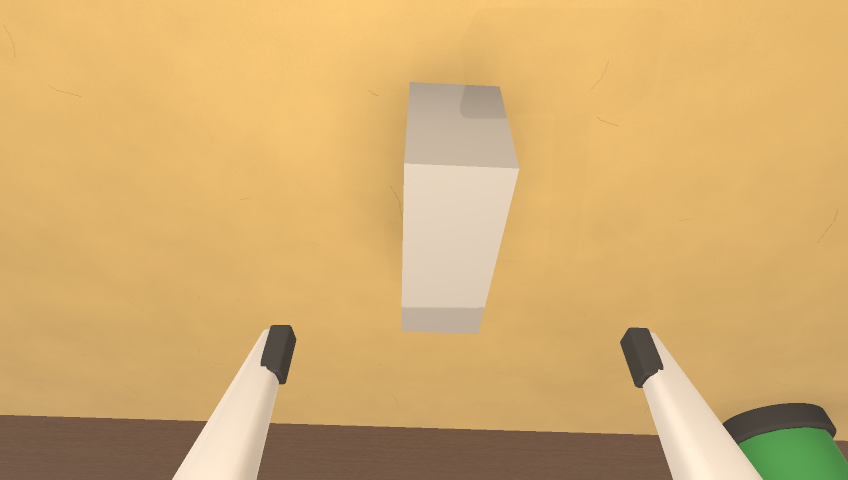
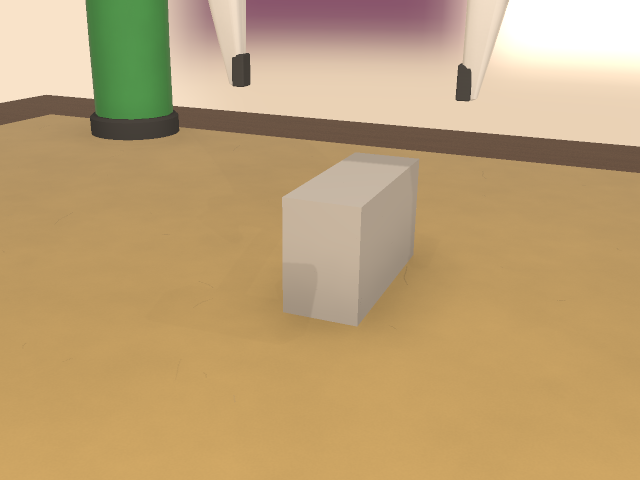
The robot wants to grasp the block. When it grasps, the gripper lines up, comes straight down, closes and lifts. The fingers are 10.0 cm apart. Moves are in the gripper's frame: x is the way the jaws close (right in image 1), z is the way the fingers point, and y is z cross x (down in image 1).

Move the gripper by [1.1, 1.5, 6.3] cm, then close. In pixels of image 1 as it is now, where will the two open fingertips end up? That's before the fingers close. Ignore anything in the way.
[359, 224] and [592, 225]

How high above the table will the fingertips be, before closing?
3.8 cm

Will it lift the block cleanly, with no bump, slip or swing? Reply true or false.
true

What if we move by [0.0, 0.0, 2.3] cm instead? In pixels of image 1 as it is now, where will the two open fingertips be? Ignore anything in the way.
[308, 274] and [602, 276]

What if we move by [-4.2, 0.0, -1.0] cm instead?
[139, 362] and [486, 365]

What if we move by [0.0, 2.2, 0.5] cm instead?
[310, 354] and [598, 356]

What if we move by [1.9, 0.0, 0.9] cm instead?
[360, 307] and [673, 309]

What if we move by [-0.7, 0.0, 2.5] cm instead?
[289, 269] and [580, 272]

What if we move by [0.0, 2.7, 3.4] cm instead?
[327, 295] and [574, 297]

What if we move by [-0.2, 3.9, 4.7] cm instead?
[332, 288] and [556, 290]

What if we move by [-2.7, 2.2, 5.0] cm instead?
[267, 257] and [504, 259]
